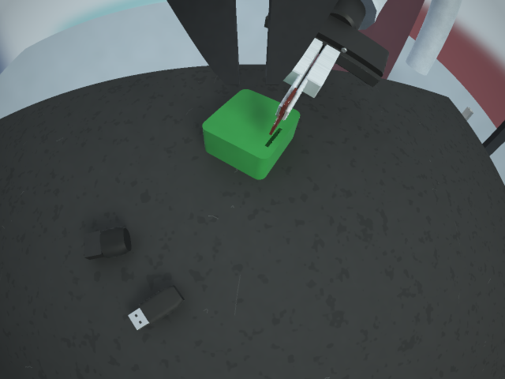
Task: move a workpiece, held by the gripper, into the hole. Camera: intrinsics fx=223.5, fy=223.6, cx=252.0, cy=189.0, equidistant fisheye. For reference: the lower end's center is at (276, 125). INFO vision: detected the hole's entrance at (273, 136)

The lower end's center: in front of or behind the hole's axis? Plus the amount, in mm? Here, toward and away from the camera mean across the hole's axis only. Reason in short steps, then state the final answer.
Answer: Lower end at (276, 125), hole at (273, 136)
Gap along the axis ≈ 8.9 mm
Pushed straight in, it lands at (274, 133)
Its miss has a component of 3.3 px away from the viewer
Scale that way ≈ 0.88 px/mm
Offset = 3.3 / 0.88 = 3.8 mm
Answer: Behind, 3.8 mm

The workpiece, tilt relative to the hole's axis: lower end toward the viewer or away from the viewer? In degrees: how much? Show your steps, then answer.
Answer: Lower end at (276, 125)
30 mm back along its center line: (290, 98)
If it were straight, that would be at (283, 94)
The difference has a component of 1.3 px toward the viewer
At about 0.82 px/mm, that's 1.3 / 0.82 = 1.6 mm
Its top leans asin(1.6 / 30) = 3° that way, so its lower end points away from the viewer
Answer: Away, 3 deg

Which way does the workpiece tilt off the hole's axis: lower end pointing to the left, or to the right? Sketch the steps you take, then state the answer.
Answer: Lower end at (276, 125)
30 mm back along its center line: (290, 98)
If it were straight, that would be at (283, 94)
The difference has a component of 7.4 px to the right
At about 1.48 px/mm, that's 7.4 / 1.48 = 5.0 mm
Its top leans asin(5.0 / 30) = 10° that way, so its lower end points to the left
Answer: Left

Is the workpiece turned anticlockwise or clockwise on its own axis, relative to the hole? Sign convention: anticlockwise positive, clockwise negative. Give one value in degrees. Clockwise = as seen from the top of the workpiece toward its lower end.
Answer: 5

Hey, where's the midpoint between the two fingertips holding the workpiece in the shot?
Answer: (281, 114)

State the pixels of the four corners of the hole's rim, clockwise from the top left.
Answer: (279, 126), (282, 128), (268, 146), (264, 145)

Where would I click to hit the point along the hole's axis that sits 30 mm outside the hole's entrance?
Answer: (280, 107)

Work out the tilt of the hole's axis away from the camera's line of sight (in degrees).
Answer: 44 deg

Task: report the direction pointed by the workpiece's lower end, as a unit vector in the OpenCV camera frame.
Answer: [-0.23, 0.40, 0.89]
